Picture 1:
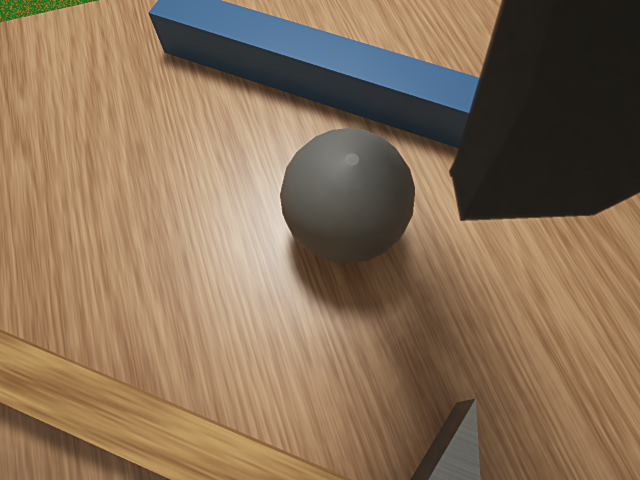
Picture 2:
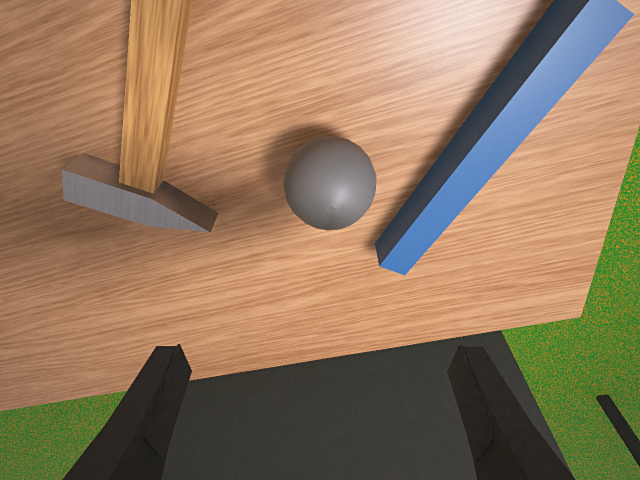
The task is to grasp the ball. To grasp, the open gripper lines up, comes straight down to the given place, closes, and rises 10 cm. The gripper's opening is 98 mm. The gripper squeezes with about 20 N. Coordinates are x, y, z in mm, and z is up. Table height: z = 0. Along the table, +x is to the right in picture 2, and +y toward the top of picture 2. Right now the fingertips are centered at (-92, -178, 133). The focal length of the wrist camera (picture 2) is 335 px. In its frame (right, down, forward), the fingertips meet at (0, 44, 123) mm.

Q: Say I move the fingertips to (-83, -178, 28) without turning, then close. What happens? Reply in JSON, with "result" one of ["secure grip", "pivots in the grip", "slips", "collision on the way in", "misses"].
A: {"result": "secure grip"}
